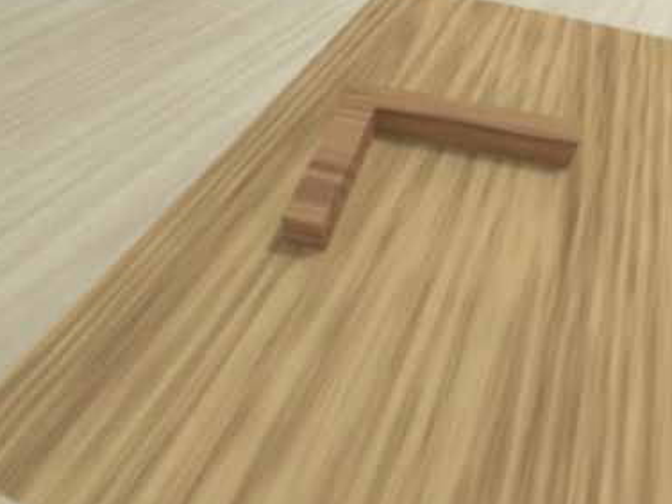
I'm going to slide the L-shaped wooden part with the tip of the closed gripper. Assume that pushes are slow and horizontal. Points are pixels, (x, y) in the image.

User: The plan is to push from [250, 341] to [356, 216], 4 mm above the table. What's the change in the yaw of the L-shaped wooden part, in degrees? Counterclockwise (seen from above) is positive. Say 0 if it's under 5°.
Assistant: 0
